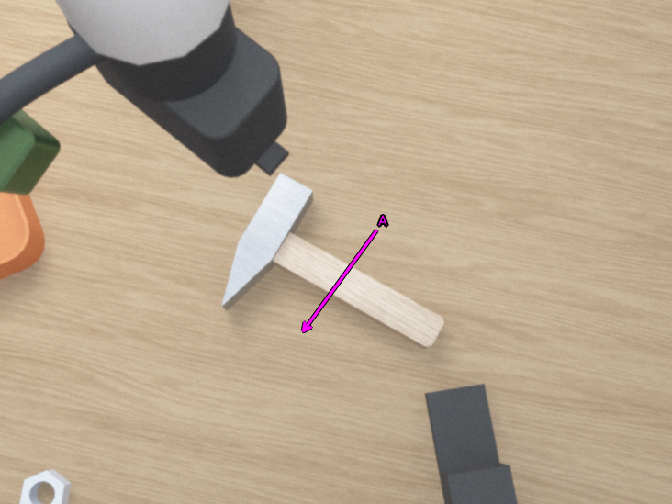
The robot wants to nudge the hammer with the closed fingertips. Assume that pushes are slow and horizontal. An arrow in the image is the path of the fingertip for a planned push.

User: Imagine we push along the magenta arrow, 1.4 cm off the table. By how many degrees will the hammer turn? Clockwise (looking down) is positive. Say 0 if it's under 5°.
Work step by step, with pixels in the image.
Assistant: The push goes from [376, 231] to [303, 330].
In the image, it goes mostly down.
The center of mass is at [275, 239].
The push's line passes right of the center of mass.
Pushing down, right of the center of mass, turns it clockwise.
Answer: 45
